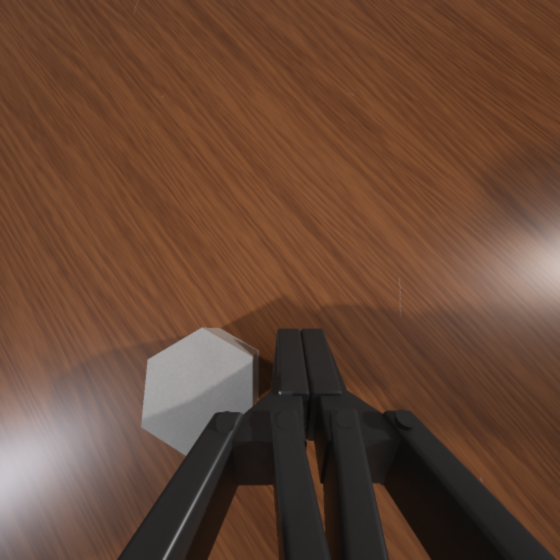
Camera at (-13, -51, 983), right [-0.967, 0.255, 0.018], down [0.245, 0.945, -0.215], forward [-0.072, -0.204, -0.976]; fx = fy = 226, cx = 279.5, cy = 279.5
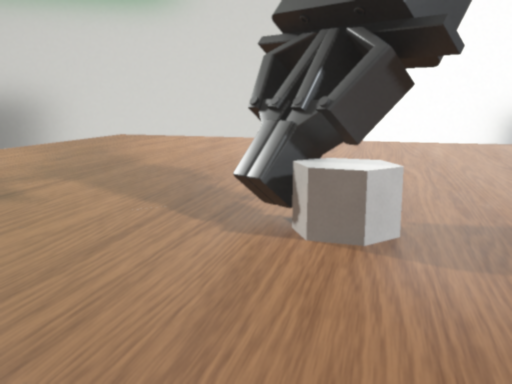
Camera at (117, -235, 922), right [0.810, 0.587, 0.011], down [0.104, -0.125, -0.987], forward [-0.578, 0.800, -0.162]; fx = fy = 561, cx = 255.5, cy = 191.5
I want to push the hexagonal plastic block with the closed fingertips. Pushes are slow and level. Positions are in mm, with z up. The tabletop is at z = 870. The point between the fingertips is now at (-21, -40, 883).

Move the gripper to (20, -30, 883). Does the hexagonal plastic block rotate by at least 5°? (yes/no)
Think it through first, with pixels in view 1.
The push goes from (299, 350) to (209, 402).
In view 1, it goes mostly left.
The center of mass is at (209, 381).
The push's line passes below the center of mass.
Pushing left, below the center of mass, turns it clockwise.
Answer: yes

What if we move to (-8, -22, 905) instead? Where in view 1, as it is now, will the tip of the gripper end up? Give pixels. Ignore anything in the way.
(281, 427)

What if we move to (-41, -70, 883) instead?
(323, 272)

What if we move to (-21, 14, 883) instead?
(337, 492)
